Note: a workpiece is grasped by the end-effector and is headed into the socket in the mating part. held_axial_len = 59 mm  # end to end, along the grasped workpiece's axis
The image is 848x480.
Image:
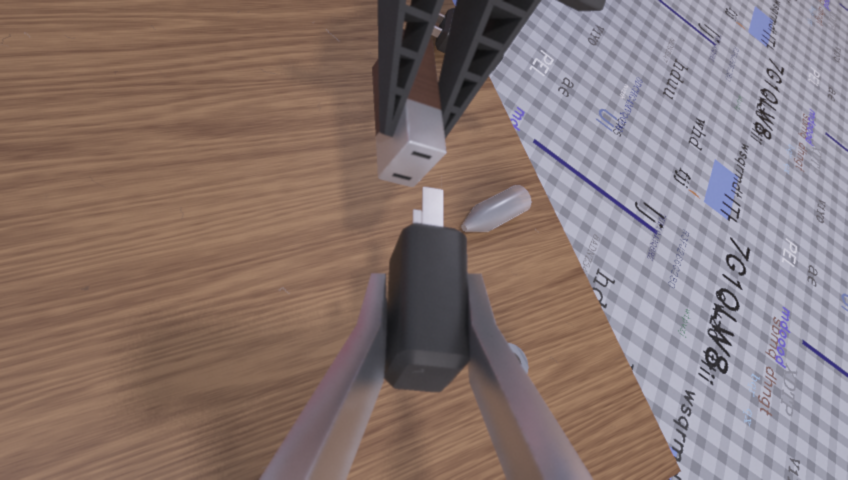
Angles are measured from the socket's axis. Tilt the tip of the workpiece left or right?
Left
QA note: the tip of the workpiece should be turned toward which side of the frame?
Left
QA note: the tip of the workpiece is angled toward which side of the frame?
Right
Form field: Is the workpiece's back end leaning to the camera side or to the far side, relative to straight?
The back end leans 4° to the camera side.
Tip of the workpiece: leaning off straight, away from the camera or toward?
Away
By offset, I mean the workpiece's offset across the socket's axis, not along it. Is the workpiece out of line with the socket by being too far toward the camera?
No
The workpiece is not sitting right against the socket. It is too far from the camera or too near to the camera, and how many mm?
Too far from the camera, by 5.8 mm.
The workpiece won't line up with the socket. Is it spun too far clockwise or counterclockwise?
It's spun 16° too far counterclockwise.
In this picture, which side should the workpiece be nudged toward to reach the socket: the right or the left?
It should be nudged toward the left.
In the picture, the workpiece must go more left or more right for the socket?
More left
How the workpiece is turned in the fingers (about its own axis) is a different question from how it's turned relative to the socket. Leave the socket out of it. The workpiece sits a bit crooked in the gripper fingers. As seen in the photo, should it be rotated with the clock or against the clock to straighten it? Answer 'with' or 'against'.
against
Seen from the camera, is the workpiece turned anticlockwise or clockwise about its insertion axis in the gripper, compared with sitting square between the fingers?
Clockwise
